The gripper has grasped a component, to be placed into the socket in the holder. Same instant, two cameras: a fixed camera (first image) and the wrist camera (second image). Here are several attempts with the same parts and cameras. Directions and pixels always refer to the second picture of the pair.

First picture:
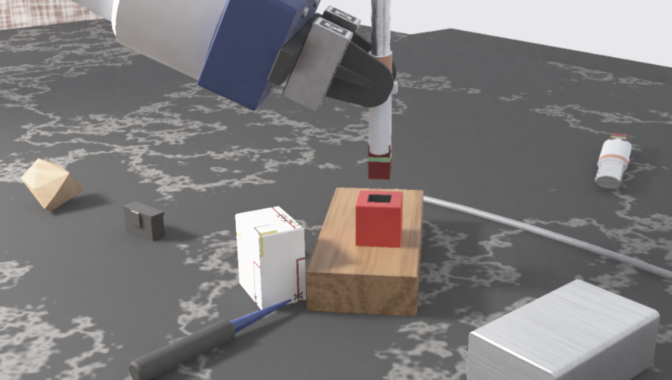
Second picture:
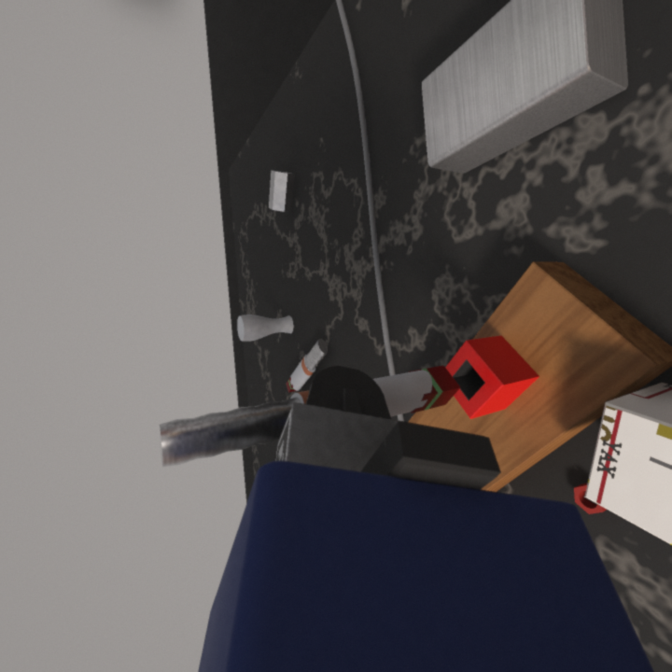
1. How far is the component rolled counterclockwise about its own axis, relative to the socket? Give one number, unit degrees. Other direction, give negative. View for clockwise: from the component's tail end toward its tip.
0
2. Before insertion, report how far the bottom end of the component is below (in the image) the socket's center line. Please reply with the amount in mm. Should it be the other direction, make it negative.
0
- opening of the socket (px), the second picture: x=467, y=380
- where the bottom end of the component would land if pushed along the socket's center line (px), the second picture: x=467, y=380

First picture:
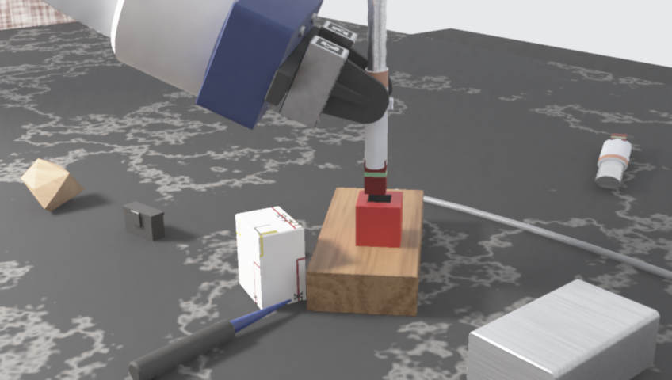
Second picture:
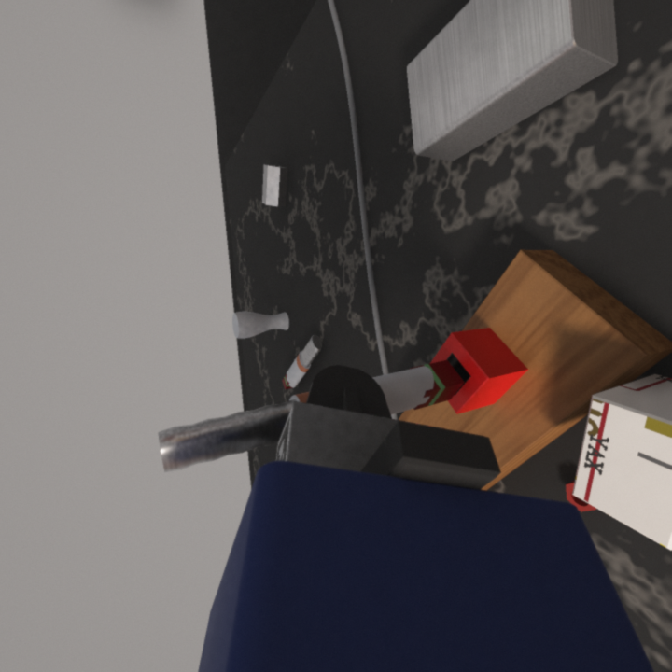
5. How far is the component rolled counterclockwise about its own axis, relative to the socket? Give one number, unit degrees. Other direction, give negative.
0
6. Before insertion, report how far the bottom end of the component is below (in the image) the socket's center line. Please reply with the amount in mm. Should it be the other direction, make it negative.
2
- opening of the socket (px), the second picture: x=453, y=373
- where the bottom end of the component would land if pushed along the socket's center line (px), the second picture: x=456, y=378
